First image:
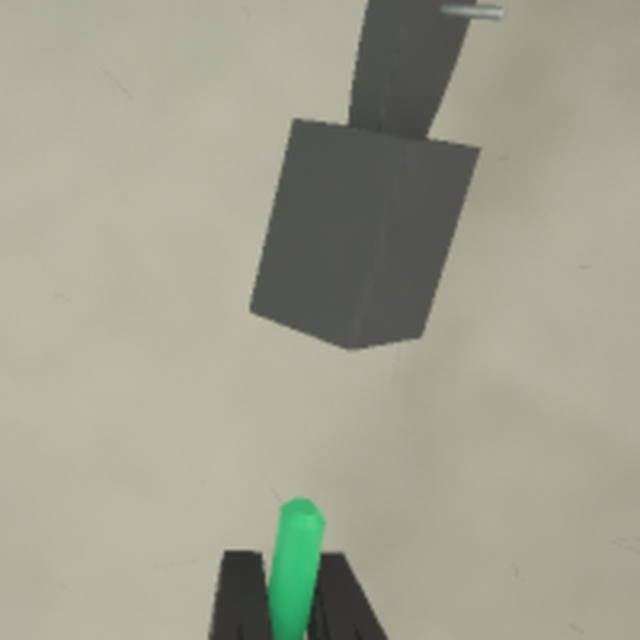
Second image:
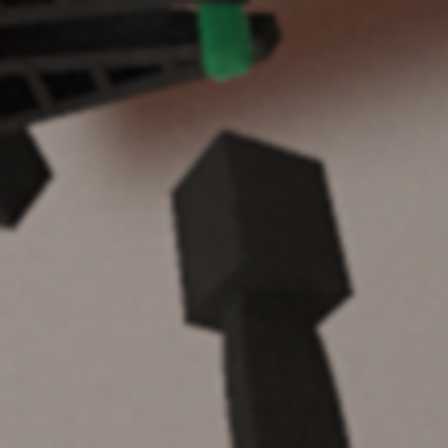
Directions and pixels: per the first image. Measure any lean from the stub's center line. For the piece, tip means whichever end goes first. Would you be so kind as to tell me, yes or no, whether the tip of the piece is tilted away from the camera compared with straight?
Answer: No
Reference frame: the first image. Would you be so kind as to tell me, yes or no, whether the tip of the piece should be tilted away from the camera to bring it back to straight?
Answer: Yes
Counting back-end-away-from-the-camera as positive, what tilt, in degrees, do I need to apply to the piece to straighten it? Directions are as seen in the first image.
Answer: -2 degrees
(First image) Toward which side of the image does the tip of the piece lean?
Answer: Left
